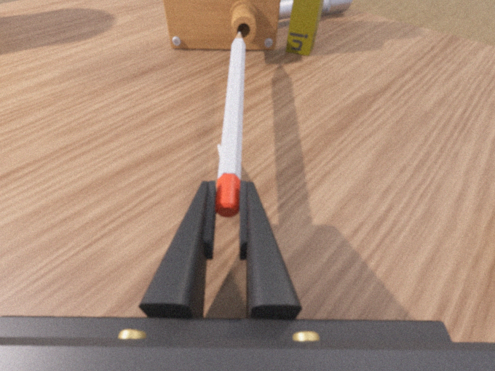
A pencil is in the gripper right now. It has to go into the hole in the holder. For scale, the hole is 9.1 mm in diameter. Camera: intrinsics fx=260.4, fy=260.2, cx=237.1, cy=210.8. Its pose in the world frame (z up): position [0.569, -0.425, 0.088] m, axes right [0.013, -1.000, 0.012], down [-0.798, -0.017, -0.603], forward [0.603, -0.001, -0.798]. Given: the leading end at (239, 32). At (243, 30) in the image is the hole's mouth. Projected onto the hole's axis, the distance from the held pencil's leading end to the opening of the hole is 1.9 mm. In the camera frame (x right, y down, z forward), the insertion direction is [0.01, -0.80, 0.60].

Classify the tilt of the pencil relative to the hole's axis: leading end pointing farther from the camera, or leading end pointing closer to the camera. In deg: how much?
1° closer

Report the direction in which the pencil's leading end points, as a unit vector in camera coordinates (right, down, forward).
[0.03, -0.81, 0.59]

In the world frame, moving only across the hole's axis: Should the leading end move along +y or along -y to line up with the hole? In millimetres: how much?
2.6 mm -y

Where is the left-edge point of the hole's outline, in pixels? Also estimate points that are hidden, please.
(236, 30)

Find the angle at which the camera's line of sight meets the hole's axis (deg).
18

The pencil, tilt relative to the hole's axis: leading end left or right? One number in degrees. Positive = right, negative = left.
+1

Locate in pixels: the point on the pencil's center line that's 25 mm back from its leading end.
(238, 49)

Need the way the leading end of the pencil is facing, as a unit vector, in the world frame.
[1.00, -0.02, 0.02]

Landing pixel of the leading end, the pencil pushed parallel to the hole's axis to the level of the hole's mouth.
(239, 31)

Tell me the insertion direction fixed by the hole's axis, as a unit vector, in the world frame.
[1.00, 0.00, 0.00]

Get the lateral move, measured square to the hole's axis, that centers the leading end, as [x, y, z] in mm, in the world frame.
[0.0, -2.6, 0.4]
